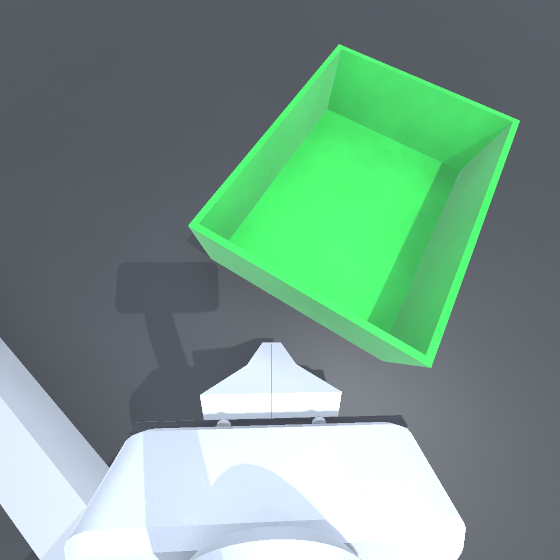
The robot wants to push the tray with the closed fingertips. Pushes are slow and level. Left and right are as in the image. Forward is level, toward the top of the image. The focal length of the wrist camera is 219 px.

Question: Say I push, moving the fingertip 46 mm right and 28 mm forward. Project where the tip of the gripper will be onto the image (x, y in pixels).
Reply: (341, 302)

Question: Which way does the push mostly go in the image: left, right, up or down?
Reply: right

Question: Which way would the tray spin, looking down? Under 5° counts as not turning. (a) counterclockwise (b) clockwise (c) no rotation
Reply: a

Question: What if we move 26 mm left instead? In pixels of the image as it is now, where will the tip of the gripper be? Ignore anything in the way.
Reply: (229, 347)

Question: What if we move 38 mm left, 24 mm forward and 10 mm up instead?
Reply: (207, 305)
